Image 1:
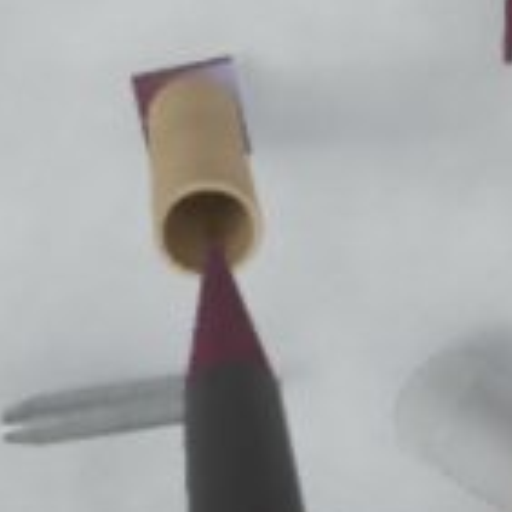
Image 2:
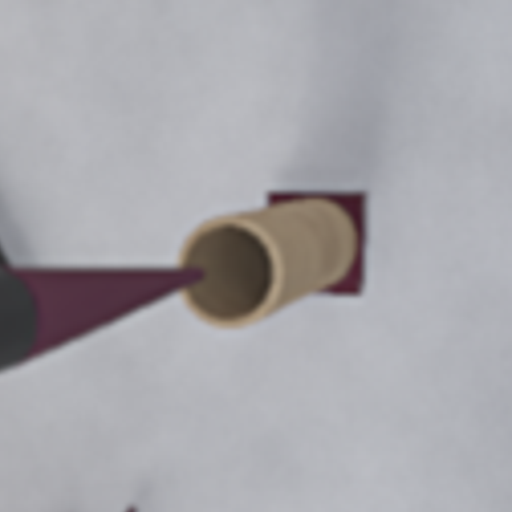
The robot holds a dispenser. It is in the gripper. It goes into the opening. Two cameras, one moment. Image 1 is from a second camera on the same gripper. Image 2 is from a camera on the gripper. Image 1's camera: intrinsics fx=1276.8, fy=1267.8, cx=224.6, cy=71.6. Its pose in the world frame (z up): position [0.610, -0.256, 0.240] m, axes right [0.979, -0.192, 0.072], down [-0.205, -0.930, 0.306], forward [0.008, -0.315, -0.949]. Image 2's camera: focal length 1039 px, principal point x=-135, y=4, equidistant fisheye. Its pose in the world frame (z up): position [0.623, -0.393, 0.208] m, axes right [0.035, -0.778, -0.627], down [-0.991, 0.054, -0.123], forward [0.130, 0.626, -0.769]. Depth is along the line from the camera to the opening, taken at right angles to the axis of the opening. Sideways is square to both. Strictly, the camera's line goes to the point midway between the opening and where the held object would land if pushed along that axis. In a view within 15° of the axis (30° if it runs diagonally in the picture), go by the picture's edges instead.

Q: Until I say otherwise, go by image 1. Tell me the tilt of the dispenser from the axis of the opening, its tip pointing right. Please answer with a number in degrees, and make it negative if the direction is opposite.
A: 0

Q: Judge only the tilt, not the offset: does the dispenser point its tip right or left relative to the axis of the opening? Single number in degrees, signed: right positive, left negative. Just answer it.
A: 0
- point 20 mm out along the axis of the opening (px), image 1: x=216, y=291
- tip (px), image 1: x=213, y=245
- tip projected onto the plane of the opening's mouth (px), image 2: x=217, y=268
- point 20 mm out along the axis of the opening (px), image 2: x=179, y=288
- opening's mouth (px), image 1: x=208, y=232
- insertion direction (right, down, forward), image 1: [-0.07, -0.31, 0.95]
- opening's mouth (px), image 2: x=227, y=272
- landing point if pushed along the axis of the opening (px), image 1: x=209, y=222
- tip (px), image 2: x=198, y=274

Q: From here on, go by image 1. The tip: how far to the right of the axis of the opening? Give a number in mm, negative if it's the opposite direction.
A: 0.5
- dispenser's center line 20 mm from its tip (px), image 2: x=132, y=289

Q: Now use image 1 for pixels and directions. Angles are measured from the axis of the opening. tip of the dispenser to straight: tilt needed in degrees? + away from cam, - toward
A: -5°

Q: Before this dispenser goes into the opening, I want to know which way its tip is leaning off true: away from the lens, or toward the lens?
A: Away from the lens
